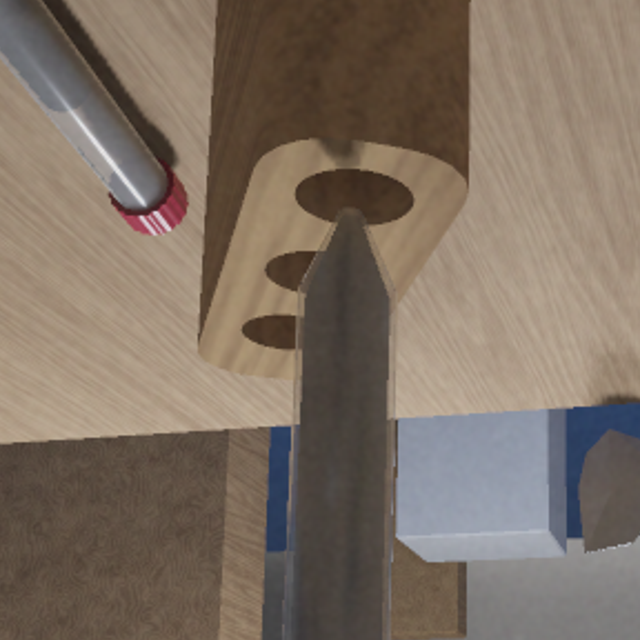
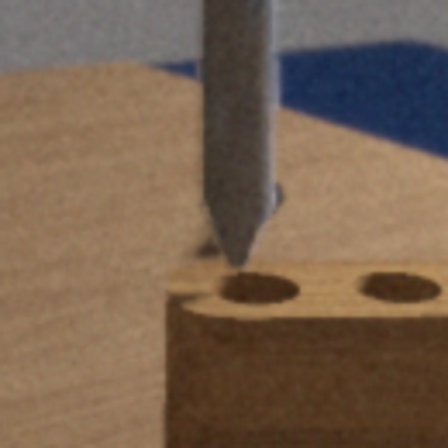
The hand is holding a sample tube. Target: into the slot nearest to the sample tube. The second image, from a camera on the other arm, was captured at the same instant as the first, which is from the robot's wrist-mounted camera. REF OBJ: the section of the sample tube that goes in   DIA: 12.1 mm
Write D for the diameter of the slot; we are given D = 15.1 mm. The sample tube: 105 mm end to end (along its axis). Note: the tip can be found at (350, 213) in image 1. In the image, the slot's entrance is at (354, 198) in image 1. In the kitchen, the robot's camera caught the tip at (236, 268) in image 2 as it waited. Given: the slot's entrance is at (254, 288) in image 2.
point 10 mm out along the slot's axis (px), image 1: (352, 271)
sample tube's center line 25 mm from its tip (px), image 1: (344, 402)
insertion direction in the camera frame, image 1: [0.00, -0.98, 0.22]
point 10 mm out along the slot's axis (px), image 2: (256, 229)
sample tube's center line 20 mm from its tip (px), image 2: (236, 147)
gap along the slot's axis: 3.8 mm
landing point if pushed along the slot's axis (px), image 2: (235, 290)
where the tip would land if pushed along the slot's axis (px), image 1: (351, 185)
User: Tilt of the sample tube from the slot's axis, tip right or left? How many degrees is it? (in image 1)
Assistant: 0°
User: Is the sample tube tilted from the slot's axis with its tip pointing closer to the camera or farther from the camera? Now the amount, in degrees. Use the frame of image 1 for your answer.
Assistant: 2° farther
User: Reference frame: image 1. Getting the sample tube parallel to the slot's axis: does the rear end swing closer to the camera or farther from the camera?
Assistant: farther
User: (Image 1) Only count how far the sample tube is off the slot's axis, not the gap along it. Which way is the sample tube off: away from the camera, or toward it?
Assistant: toward
